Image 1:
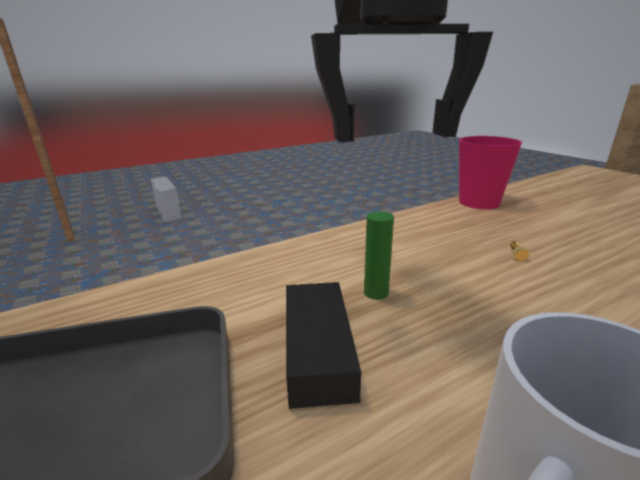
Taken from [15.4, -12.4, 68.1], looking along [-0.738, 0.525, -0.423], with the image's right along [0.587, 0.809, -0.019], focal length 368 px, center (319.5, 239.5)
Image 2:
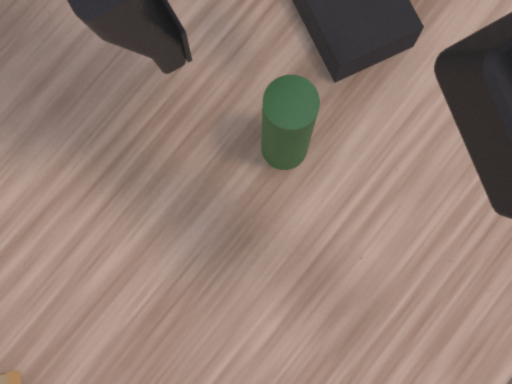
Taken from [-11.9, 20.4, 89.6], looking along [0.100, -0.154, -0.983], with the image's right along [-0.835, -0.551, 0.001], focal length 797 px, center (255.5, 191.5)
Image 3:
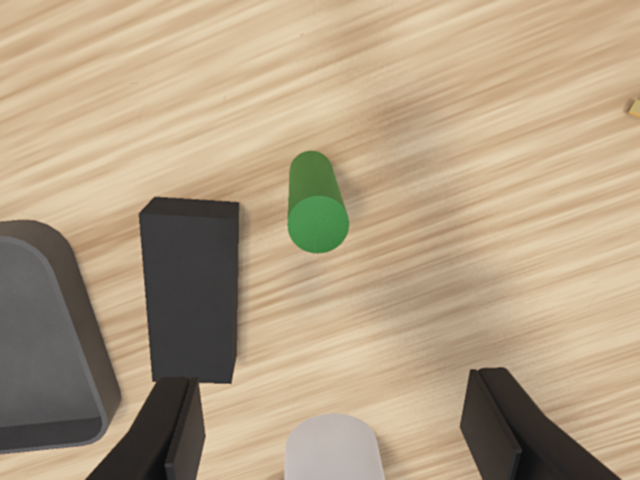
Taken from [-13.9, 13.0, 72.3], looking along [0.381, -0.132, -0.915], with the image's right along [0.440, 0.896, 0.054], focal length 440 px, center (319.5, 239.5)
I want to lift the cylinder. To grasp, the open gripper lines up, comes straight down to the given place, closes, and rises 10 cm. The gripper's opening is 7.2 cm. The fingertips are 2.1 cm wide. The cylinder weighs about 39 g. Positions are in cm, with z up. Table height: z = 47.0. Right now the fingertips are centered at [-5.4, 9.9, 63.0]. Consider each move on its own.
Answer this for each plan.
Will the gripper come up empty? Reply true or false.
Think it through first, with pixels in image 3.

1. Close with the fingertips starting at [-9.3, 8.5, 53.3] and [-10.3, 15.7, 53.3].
Open fingertips: [252, 194] and [390, 100]
Their height above the table: 6.3 cm
Way in: clear.
The fingers overlap it by 2.2 cm from their tips.
They only catch its edge, so the first finger pushes it aside.
Answer: true

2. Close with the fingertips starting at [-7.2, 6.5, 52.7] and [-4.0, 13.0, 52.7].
Open fingertips: [238, 246] and [386, 244]
Their height above the table: 5.7 cm
Way in: clear.
The fingers overlap it by 2.7 cm from their tips.
They meet a corner or a slope.
That's too steep for friction to hold.
Answer: true

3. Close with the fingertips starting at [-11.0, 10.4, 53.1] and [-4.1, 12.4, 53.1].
Open fingertips: [270, 140] and [375, 250]
Their height above the table: 6.1 cm
Way in: clear.
The fingers overlap it by 2.4 cm from their tips.
Width at the pads: 2.5 cm
Once gripped, the pads press on it head-on.
Weight: about 39 g
Center of mass: [314, 194], 0.5 cm horizontally from the middle of where it's gripped
The pads can hold that.
Answer: false

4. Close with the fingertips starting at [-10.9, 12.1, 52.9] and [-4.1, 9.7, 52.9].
Open fingertips: [308, 124] and [325, 271]
Their height above the table: 5.9 cm
Way in: clear.
The fingers overlap it by 2.6 cm from their tips.
Width at the pads: 2.5 cm
Once gripped, the pads press on it head-on.
Weight: about 39 g
Center of mass: [314, 194], 0.1 cm horizontally from the middle of where it's gripped
The pads can hold that.
Answer: false

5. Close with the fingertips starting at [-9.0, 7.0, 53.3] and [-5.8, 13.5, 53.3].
Open fingertips: [227, 214] and [383, 213]
Their height above the table: 6.3 cm
Way in: clear.
The fingers overlap it by 2.2 cm from their tips.
Width at the pads: 2.6 cm
Once gripped, the pads press on it head-on.
Weight: about 39 g
Center of mass: [314, 194], 0.4 cm horizontally from the middle of where it's gripped
The pads can hold that.
Answer: false

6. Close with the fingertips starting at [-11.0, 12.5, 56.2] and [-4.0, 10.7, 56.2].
Open fingertips: [317, 131] and [352, 298]
Their height above the table: 9.2 cm
Way in: clear.
Between the pads: nothing. They close 0.7 cm short of it.
Answer: true
